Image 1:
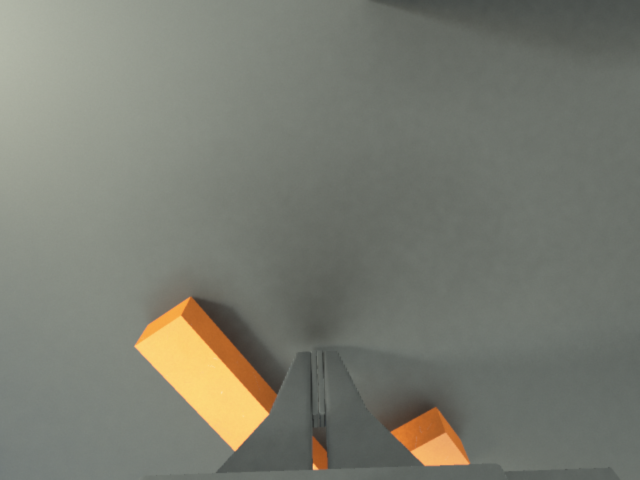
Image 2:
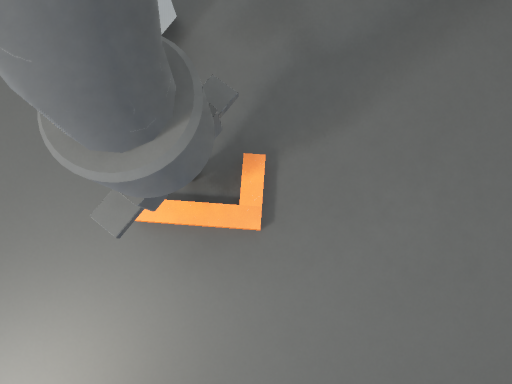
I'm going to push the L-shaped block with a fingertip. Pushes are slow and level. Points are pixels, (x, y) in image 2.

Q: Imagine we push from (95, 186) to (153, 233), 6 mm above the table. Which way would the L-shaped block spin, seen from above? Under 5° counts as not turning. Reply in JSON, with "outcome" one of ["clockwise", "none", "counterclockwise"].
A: {"outcome": "counterclockwise"}
